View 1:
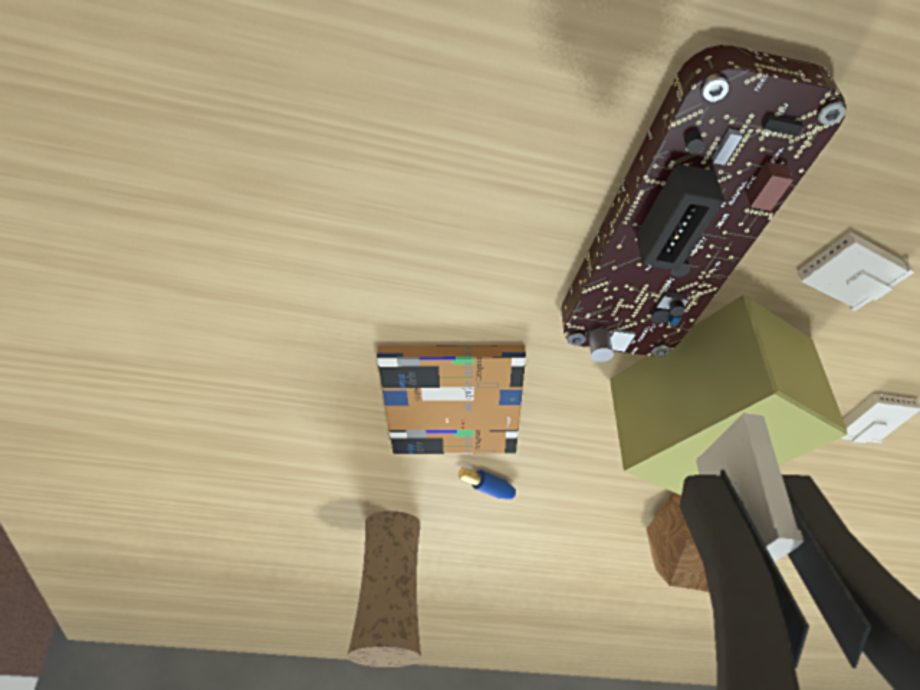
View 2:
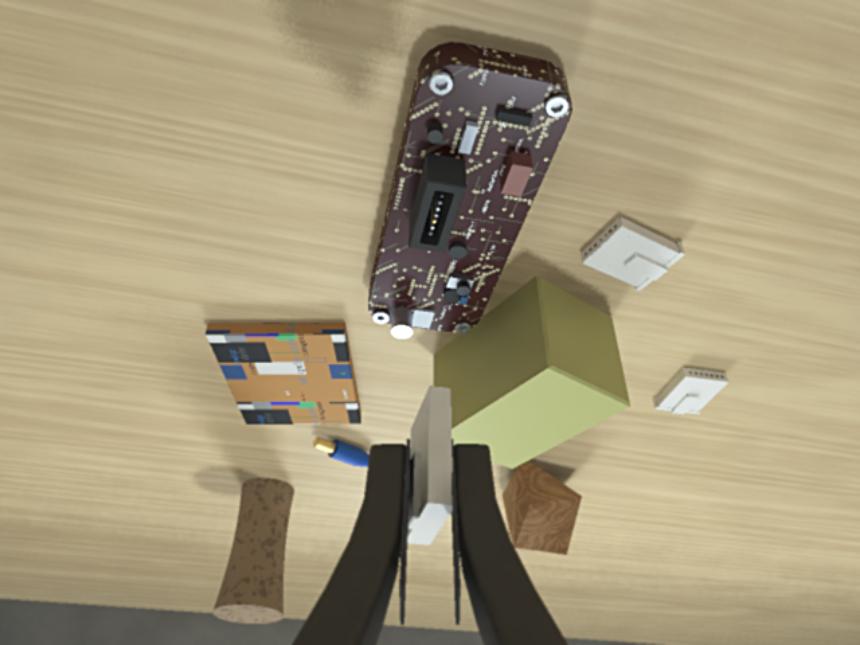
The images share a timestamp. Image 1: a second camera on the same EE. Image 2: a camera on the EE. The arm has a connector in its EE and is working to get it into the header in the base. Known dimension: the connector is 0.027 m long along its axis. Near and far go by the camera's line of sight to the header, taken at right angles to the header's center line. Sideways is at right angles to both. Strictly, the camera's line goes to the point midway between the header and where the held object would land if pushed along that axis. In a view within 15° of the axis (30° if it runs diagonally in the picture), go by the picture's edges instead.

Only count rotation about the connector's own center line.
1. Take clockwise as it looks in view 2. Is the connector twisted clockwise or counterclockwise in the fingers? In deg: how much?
clockwise, 13°
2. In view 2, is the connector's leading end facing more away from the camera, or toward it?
away
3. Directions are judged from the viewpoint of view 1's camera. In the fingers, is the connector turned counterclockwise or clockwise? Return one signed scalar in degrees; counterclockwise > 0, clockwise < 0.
-13
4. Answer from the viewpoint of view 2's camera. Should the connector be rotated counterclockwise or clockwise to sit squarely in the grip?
counterclockwise
